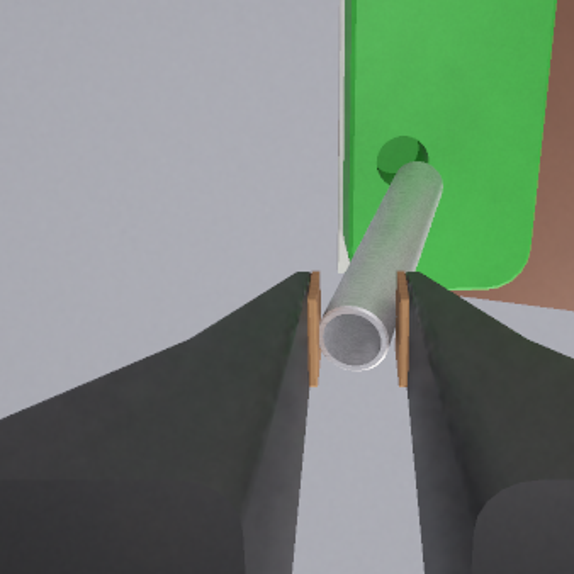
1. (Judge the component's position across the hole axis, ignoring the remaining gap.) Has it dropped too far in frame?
Yes

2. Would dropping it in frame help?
No

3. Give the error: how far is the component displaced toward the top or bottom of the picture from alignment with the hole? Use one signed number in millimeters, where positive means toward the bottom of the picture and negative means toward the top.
+3.6 mm

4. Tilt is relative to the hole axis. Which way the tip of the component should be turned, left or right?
It should be turned to the left.

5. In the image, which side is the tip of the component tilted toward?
Right

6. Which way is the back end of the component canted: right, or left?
It's canted left.

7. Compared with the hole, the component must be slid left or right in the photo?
Left

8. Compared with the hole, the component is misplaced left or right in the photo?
Right

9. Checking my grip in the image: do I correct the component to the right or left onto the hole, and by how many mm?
Left, 2.4 mm

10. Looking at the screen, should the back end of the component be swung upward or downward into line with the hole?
upward

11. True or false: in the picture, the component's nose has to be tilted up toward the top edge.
False

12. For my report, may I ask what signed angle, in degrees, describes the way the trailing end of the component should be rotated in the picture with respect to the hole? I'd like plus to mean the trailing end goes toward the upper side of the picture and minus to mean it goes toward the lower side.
+4.4°
